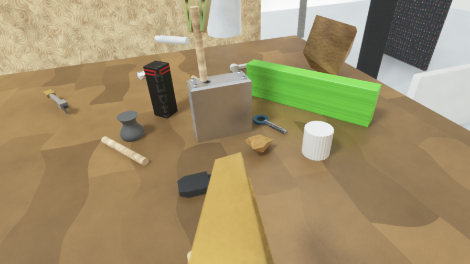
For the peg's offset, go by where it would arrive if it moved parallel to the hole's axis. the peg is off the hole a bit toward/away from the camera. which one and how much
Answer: away, 4.4 mm
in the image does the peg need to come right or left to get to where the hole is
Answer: right
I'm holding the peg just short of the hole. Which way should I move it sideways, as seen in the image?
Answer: Right.
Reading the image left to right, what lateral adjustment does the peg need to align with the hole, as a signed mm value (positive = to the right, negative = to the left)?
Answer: +2.3 mm
